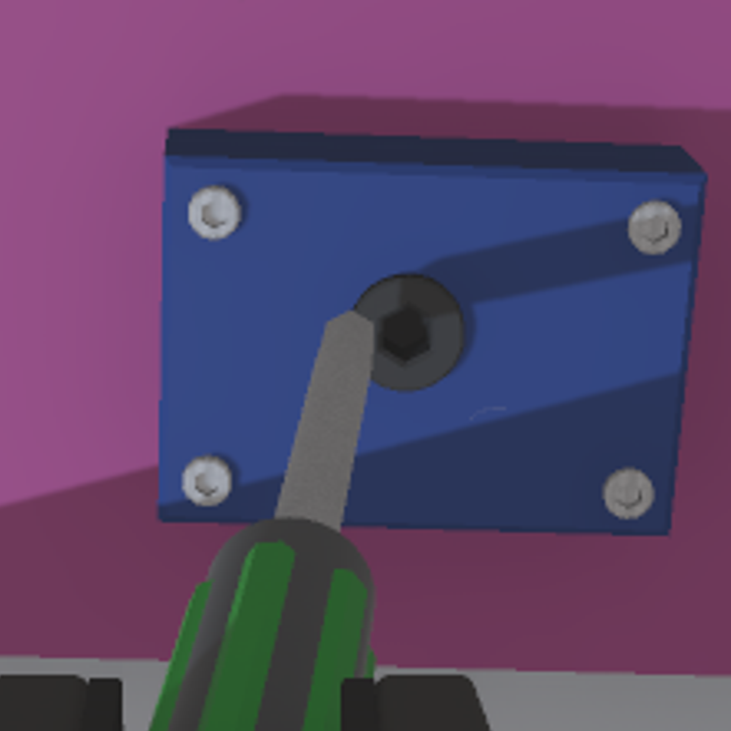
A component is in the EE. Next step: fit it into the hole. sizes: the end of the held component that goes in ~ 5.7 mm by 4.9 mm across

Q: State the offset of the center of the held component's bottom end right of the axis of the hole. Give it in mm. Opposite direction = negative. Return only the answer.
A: -6.7
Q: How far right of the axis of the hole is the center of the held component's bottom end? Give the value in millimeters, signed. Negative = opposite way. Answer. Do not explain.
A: -6.7
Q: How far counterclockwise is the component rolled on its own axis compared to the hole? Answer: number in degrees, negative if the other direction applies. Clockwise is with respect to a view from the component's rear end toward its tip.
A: 2
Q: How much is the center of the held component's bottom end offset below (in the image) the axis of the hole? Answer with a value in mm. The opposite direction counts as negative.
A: -2.7
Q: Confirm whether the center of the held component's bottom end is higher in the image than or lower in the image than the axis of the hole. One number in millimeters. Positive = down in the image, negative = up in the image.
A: -2.7
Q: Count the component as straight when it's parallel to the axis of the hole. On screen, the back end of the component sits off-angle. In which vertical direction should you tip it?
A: Up
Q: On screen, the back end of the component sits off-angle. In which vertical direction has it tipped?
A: Down
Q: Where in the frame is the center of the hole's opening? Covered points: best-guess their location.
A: (407, 335)
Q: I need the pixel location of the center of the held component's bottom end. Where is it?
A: (350, 335)
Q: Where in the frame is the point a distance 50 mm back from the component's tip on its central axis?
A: (310, 509)
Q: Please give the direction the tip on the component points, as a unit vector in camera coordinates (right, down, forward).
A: [0.09, -0.46, 0.88]
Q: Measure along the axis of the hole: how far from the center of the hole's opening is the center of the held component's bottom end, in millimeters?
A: Unclear when looking along the axis: roughly 0 to 27 mm. A side view would settle it.
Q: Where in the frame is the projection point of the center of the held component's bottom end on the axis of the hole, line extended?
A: (413, 360)
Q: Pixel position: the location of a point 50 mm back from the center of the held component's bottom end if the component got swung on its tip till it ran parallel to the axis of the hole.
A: (374, 478)
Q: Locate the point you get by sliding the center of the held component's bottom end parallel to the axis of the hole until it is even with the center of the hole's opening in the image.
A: (346, 311)
